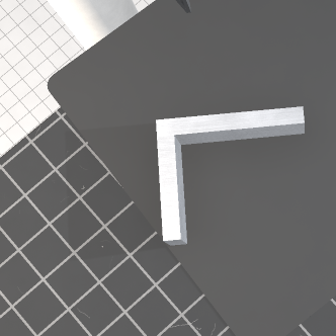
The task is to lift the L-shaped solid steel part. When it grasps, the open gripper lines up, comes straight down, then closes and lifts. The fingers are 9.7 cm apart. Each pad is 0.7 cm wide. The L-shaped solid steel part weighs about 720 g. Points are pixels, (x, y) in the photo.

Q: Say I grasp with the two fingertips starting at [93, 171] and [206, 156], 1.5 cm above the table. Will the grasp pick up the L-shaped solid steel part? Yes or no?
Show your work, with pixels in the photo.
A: Way in: clear.
The fingers overlap it by 1.5 cm from their tips.
Width at the pads: 1.4 cm
Once gripped, the pads press on it head-on.
Weight: about 720 g
Center of mass: [207, 153], 3.3 cm horizontally from the middle of where it's gripped
The pads can hold that.
Answer: Yes
